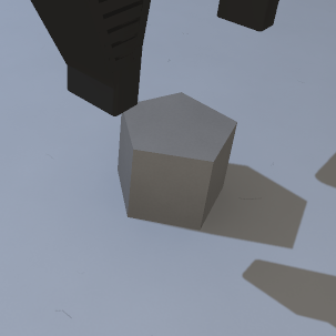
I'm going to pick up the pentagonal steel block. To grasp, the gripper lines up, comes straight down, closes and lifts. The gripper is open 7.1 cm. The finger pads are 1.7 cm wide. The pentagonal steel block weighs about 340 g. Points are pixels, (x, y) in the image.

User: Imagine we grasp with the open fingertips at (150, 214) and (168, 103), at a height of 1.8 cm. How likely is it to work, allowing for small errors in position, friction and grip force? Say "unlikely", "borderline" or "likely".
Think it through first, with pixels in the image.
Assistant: Way in: clear.
The fingers overlap it by 1.5 cm from their tips.
Width at the pads: 4.2 cm
Once gripped, the pads press on it head-on.
Weight: about 340 g
Center of mass: (172, 158), 0.5 cm horizontally from the middle of where it's gripped
The pads can hold that.
Answer: likely
